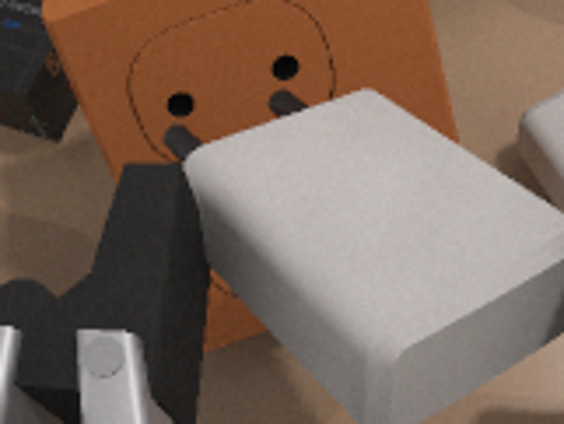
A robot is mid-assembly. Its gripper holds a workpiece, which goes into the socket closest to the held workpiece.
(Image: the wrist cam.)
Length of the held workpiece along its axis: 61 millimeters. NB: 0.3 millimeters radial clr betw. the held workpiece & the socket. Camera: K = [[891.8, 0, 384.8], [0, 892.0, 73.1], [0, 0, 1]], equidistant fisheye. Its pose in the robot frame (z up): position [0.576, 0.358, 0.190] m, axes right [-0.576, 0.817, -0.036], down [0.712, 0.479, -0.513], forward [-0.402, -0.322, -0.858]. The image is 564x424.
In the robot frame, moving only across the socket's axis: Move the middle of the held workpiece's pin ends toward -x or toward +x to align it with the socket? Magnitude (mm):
1.7 mm -x
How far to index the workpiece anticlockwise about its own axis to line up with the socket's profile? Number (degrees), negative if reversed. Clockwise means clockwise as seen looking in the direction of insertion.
+14
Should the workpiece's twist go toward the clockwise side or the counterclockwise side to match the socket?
counterclockwise
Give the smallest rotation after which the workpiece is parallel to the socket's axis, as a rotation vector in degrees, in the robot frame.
[11, 4, -17]
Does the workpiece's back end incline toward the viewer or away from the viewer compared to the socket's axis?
away
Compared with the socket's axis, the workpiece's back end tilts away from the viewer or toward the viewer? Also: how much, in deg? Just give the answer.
7 deg away
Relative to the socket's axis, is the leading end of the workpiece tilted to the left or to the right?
left
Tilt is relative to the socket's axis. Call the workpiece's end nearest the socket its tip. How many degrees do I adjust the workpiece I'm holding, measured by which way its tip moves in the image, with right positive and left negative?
20°
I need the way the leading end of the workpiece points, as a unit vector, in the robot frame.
[-0.19, -0.91, -0.37]
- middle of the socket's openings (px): (233, 86)
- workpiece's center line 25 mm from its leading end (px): (315, 192)
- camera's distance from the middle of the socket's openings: 15.3 cm
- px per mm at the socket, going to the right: 5.8
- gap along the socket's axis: 11.5 mm
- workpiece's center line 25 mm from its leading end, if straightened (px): (254, 202)
